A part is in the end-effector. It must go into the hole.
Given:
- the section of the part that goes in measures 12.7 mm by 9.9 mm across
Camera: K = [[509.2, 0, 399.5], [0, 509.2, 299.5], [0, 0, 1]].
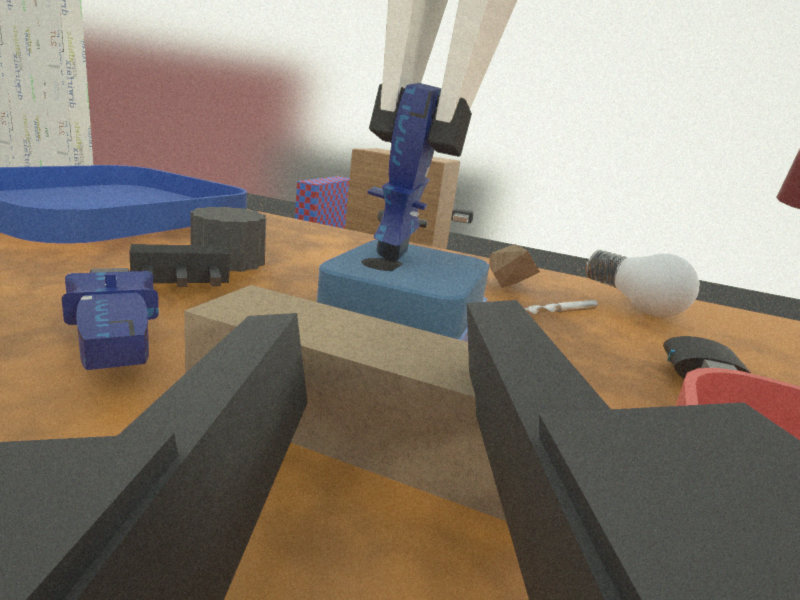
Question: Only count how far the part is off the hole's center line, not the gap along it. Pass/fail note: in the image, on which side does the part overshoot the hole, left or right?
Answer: Right
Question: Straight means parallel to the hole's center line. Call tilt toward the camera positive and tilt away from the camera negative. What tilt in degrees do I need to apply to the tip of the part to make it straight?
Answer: +10°
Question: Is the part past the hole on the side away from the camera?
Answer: Yes
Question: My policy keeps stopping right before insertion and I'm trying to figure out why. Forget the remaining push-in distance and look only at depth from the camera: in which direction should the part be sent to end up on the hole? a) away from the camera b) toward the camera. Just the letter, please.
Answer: b
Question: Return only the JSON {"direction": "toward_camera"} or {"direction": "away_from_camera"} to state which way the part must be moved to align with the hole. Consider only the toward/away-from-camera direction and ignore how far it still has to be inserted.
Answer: {"direction": "toward_camera"}
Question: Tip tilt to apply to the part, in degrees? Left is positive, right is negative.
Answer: -4°
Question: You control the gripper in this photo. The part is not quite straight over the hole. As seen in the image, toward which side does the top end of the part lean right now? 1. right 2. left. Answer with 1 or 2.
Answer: 1
